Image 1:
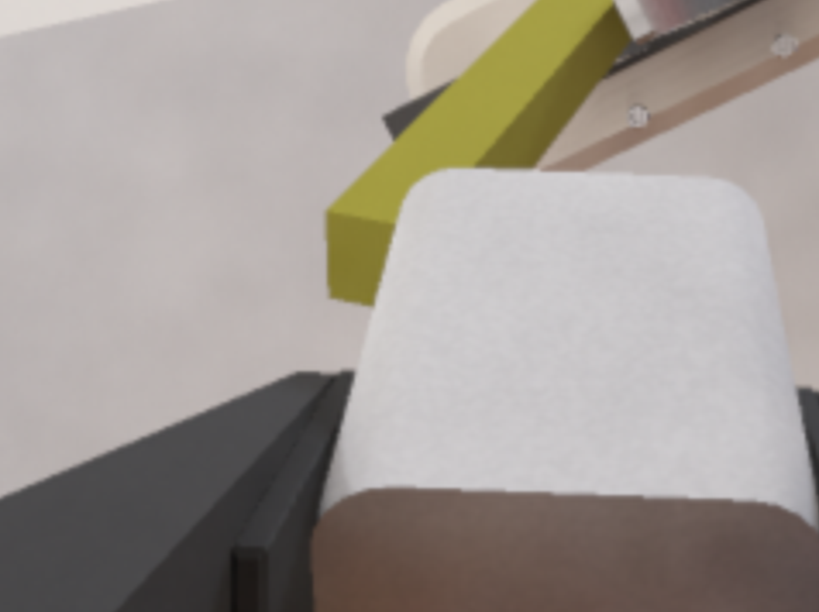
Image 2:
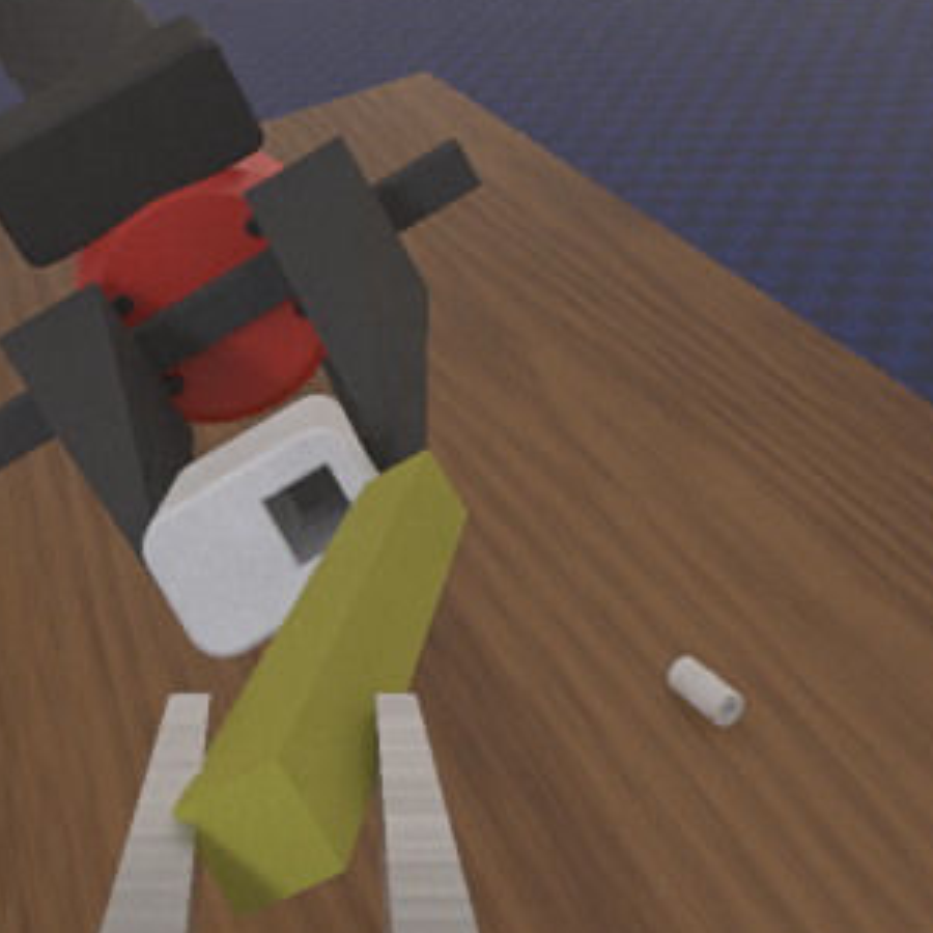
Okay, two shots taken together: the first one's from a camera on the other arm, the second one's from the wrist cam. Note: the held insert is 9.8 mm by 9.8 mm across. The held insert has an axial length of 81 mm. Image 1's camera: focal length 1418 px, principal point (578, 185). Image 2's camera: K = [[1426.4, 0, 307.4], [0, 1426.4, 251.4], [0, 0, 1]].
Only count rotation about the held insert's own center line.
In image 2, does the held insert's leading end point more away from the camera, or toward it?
Away
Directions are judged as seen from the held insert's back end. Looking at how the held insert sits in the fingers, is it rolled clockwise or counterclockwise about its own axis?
Counterclockwise
